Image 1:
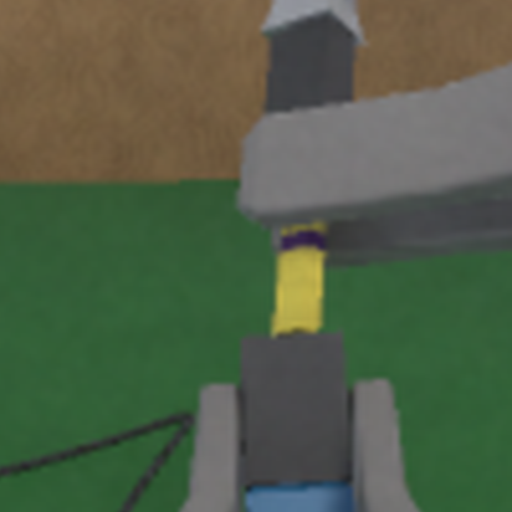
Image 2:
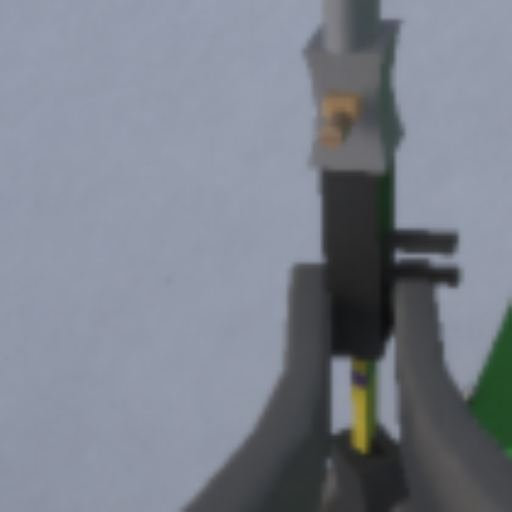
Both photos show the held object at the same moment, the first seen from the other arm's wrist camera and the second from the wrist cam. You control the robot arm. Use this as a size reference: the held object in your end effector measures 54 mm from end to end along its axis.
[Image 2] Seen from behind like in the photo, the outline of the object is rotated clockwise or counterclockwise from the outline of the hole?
clockwise
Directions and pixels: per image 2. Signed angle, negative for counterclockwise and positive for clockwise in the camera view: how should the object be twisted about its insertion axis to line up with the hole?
-35°
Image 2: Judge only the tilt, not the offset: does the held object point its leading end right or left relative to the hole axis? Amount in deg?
left, 8°
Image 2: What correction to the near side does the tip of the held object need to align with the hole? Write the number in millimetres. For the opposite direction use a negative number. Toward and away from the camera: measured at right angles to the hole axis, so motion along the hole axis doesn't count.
-0.2
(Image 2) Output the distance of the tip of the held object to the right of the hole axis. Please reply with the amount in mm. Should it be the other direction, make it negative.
-0.2
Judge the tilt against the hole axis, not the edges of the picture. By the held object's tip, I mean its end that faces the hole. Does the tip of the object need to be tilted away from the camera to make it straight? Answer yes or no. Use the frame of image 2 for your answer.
no
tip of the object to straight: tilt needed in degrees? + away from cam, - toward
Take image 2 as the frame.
-6°
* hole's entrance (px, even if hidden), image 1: [290, 342]
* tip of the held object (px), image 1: [291, 332]
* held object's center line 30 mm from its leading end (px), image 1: [312, 44]
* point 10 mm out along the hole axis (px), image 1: [284, 233]
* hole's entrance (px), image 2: [367, 446]
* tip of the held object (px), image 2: [364, 440]
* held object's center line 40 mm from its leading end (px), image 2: [353, 49]
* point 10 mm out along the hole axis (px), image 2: [349, 358]
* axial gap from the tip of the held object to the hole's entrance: 0.8 mm
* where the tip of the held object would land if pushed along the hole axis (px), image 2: [366, 447]
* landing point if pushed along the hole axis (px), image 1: [292, 341]
